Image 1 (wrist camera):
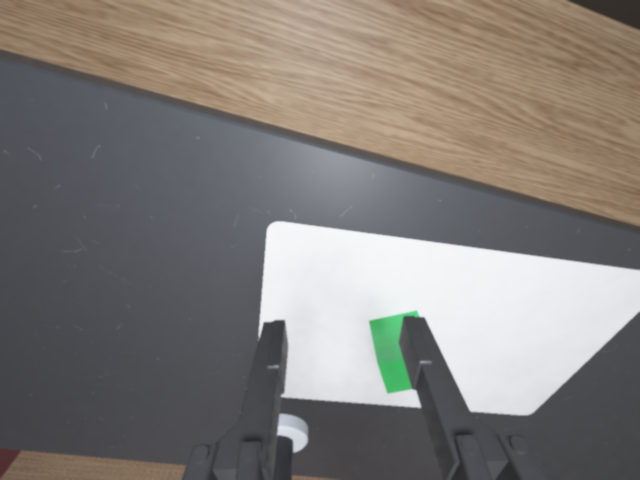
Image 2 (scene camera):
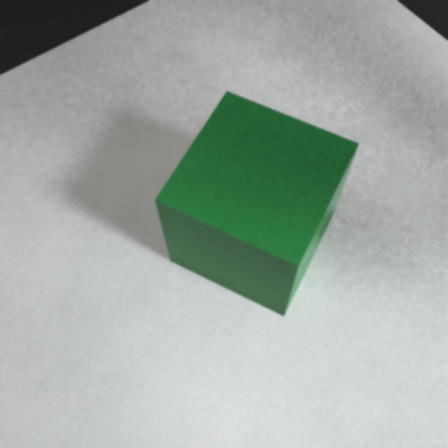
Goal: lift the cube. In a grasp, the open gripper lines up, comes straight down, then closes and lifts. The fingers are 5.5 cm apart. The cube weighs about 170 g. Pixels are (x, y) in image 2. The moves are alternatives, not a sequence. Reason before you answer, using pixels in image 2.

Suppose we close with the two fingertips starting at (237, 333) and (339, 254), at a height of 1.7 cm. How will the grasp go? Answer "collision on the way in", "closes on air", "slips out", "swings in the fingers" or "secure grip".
Way in: clear.
The fingers overlap it by 4.0 cm from their tips.
They meet a corner or a slope.
That's too steep for friction to hold.
Answer: slips out

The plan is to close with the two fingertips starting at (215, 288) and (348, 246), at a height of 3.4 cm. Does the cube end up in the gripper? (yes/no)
Way in: clear.
The fingers overlap it by 2.3 cm from their tips.
They meet a corner or a slope.
That's too steep for friction to hold.
Answer: no
